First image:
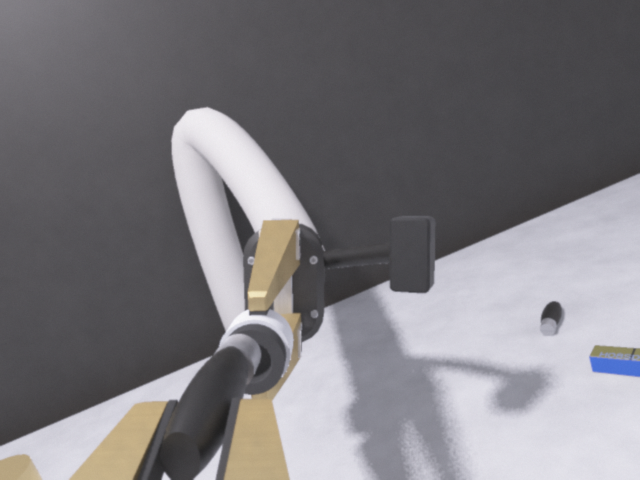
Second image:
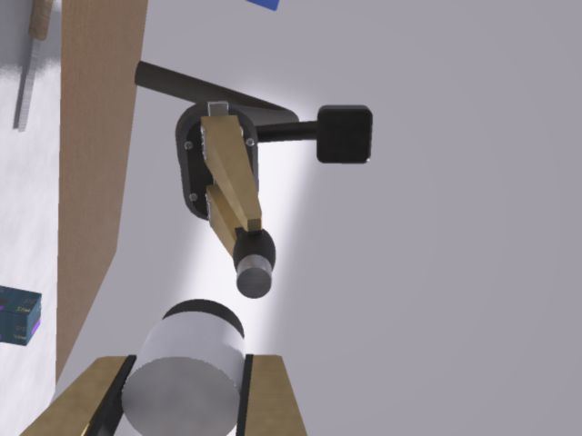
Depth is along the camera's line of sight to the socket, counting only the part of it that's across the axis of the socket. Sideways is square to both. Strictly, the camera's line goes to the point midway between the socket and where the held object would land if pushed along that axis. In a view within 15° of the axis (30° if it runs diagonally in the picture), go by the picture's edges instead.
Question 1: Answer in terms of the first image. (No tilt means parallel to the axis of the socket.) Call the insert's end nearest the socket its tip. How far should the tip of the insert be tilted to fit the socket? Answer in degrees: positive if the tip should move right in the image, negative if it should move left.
-2°
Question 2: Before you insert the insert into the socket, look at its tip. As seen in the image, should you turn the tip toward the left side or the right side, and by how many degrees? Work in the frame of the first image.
The left side, 2 degrees
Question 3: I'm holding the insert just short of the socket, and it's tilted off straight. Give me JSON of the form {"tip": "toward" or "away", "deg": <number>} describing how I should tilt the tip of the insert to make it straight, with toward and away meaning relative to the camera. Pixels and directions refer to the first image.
{"tip": "away", "deg": 5}
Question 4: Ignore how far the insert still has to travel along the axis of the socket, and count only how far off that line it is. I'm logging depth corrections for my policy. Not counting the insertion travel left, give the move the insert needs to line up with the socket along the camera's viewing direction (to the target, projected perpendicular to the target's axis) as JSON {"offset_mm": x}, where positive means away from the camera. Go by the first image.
{"offset_mm": 12.2}
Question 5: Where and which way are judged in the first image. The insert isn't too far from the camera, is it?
No, it isn't.
